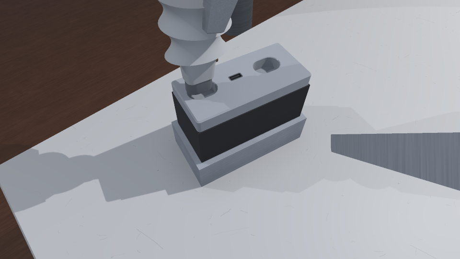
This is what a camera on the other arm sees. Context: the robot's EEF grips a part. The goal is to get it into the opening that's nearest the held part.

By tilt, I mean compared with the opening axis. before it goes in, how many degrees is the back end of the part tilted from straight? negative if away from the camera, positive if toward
-5°
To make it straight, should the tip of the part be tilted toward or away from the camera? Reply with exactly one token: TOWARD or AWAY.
AWAY
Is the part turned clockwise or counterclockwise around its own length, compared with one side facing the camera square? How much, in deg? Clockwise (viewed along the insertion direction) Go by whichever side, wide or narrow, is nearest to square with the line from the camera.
25° counterclockwise
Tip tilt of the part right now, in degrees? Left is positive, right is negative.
+2°
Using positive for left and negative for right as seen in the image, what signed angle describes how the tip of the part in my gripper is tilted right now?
2°
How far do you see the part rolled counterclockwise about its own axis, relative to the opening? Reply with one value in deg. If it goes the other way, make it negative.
1
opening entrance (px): (202, 89)
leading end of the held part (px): (198, 87)
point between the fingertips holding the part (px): (194, 15)
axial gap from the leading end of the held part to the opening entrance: 0.004 m
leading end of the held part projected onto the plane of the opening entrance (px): (199, 91)
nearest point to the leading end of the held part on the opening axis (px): (202, 86)
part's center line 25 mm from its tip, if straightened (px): (197, 67)
